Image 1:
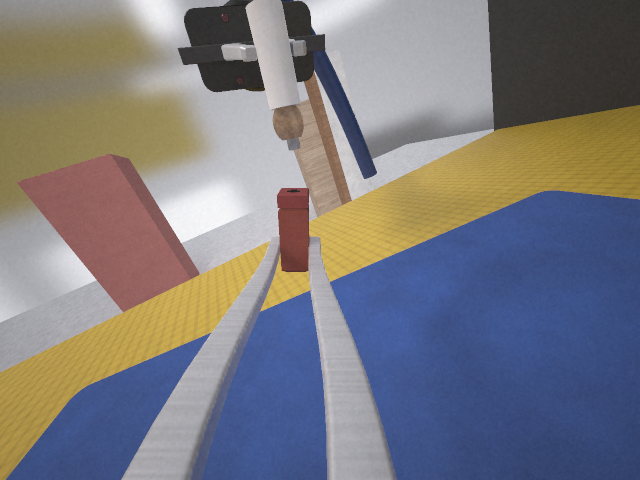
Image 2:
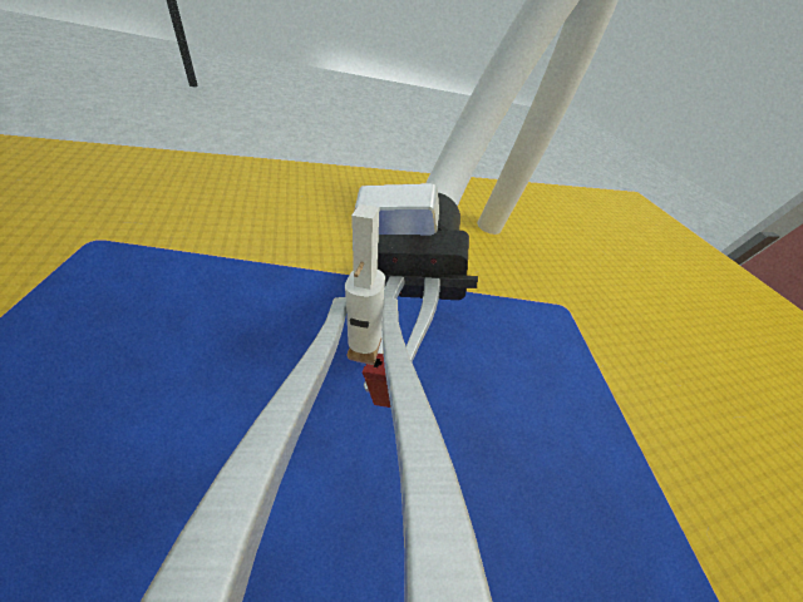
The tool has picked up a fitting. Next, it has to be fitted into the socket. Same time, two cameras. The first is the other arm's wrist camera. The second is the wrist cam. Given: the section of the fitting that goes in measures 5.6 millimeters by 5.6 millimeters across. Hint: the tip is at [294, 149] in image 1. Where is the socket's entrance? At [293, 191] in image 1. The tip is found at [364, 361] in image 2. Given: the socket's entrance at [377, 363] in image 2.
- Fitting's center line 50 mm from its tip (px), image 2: [365, 281]
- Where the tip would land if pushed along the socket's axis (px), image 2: [371, 380]
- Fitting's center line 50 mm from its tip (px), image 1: [265, 10]
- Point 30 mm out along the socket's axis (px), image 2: [366, 327]
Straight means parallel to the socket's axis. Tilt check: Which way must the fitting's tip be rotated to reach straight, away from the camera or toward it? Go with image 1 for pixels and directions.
The tip must be rotated 3° toward the camera.
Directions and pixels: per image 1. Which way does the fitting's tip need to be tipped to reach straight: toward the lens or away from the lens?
Toward the lens, by 3°.
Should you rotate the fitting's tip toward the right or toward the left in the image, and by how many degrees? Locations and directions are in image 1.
Toward the left, 11°
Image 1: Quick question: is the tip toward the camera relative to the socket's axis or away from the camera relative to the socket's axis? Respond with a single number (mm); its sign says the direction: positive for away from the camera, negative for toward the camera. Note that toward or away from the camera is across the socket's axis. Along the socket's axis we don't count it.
10.5
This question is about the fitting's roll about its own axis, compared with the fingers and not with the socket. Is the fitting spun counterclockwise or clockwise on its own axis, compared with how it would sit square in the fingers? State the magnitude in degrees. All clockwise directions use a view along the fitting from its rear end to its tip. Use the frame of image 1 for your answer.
Hard to tell from this view: somewhere between 29 degrees clockwise and 4 degrees counterclockwise. I'd look again from closer, or from another side.
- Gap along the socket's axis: 17.4 mm
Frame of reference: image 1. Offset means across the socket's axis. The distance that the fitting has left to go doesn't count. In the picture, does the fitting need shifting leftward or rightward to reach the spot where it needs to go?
It needs shifting leftward.
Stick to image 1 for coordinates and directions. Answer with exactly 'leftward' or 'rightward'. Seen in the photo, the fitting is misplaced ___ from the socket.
rightward
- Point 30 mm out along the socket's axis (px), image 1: [291, 117]
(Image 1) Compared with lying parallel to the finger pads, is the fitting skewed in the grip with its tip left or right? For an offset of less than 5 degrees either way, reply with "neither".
neither
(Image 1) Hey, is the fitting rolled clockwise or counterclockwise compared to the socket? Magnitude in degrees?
Unclear from this view: somewhere between 27 degrees clockwise and 6 degrees counterclockwise. I'd look again from closer, or from another side.
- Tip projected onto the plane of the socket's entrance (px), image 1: [296, 186]
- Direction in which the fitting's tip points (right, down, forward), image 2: [-0.07, 0.75, 0.66]
